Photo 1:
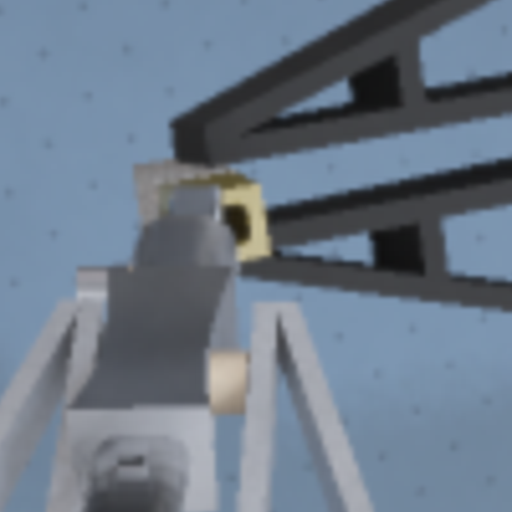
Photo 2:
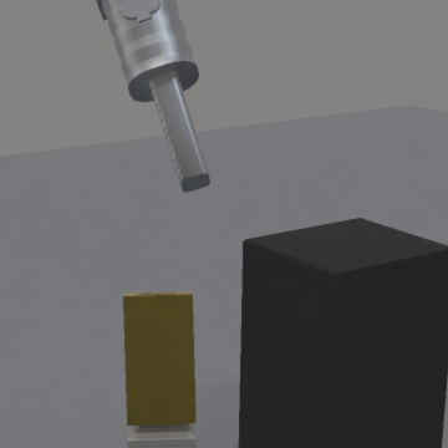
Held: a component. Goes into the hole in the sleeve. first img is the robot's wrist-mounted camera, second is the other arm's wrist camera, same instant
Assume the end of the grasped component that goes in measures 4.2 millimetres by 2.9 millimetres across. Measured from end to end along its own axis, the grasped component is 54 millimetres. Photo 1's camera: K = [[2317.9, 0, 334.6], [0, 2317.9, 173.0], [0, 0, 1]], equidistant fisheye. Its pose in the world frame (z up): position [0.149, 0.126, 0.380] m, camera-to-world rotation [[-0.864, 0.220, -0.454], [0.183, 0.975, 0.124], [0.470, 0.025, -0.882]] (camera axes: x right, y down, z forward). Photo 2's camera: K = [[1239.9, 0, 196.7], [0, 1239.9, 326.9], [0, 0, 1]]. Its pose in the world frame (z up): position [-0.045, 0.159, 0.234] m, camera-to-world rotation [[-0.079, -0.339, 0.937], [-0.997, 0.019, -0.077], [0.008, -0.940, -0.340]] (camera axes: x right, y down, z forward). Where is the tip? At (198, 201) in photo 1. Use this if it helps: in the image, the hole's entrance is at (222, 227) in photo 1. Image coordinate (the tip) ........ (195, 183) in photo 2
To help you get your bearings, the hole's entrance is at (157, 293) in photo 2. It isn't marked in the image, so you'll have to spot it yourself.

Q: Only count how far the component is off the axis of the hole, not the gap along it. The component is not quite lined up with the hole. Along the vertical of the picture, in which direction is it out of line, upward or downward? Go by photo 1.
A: Upward

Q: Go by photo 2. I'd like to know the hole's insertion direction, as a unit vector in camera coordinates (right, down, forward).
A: [0.03, 1.00, 0.06]

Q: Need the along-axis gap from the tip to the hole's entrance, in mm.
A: 10.5 mm

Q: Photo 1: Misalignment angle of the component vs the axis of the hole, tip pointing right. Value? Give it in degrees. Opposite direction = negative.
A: 13

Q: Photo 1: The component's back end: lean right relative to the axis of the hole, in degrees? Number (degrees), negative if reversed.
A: -13

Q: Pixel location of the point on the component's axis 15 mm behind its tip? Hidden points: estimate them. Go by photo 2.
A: (152, 45)

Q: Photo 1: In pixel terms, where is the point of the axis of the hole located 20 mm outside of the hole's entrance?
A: (263, 257)

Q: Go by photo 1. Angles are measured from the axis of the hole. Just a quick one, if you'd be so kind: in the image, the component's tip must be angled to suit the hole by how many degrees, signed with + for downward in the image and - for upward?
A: +17°

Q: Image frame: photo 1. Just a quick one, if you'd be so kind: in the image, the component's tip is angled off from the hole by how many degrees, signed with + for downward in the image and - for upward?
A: -17°

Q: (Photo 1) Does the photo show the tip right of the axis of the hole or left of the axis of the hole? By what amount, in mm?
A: left, 3.7 mm

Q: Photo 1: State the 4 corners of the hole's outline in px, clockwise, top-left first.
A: (193, 211), (246, 202), (252, 242), (198, 251)

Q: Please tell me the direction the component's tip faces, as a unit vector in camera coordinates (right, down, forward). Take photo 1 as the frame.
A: [0.03, -0.38, 0.92]

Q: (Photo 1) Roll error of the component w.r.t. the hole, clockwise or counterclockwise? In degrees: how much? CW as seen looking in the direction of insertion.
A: clockwise, 4 deg

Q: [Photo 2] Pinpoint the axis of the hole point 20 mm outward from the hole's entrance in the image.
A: (151, 80)

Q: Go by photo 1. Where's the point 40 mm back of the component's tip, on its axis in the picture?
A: (148, 437)

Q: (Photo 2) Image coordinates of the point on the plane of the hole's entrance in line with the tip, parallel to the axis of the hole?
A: (198, 291)

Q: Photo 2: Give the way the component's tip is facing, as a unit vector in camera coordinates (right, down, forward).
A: [0.29, 0.94, -0.20]

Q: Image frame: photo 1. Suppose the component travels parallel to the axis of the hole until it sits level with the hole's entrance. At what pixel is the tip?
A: (179, 188)

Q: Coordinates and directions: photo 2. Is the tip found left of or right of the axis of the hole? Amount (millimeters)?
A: right, 3.9 mm

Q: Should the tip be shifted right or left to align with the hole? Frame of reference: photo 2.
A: left
